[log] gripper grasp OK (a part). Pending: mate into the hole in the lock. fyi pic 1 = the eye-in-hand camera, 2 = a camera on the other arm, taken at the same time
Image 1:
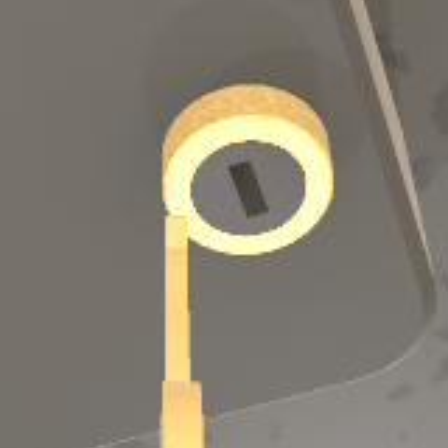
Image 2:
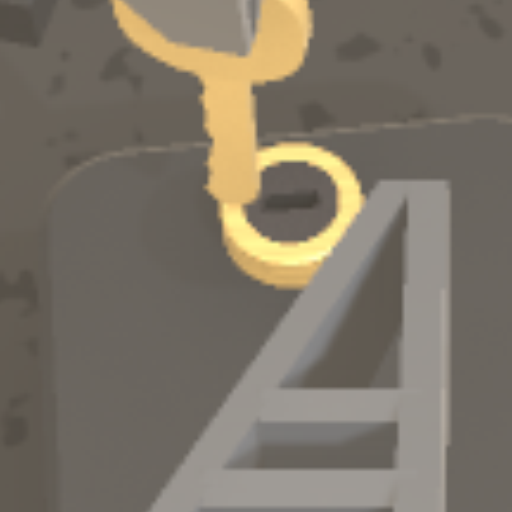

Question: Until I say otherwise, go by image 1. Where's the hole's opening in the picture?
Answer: [248, 189]
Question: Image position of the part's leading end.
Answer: [175, 223]
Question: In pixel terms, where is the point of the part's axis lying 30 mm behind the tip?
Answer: [178, 424]
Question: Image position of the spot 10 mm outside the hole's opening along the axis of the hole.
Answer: [253, 244]
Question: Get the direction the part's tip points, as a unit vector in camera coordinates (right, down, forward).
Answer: [0.02, -0.70, 0.72]
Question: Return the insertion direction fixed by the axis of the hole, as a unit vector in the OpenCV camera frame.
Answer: [0.00, -0.69, 0.72]
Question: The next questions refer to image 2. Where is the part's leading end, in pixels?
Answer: [233, 198]
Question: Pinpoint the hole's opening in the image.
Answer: [291, 201]
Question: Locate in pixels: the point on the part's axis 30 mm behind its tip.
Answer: [218, 68]
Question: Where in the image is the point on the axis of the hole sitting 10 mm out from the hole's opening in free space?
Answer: [287, 161]
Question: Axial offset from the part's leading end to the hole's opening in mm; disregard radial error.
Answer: 12.6 mm
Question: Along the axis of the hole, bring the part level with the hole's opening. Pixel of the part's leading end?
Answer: [239, 248]
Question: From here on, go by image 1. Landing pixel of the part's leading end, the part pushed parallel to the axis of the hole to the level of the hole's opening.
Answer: [172, 153]
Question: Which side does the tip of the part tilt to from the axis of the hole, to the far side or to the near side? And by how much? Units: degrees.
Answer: near side, 0.4°
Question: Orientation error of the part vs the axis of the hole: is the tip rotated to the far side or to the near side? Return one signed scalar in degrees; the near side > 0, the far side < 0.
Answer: 0.4
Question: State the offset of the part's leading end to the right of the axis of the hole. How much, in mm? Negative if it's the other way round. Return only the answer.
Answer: -8.1
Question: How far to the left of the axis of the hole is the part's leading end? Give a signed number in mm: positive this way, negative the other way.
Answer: 8.1
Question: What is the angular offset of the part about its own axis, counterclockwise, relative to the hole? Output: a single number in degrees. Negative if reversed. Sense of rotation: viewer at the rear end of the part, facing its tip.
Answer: -20.0
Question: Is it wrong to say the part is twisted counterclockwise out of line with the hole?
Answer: Yes
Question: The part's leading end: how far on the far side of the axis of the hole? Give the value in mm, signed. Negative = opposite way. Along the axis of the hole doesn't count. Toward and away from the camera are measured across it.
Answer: -5.6
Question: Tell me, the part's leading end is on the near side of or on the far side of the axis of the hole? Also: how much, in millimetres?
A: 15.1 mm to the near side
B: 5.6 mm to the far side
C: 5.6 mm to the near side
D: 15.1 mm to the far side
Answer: C
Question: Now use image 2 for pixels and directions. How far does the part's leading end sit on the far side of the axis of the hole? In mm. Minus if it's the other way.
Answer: -6.4
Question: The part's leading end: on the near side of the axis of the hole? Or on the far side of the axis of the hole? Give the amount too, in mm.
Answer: near side, 6.4 mm
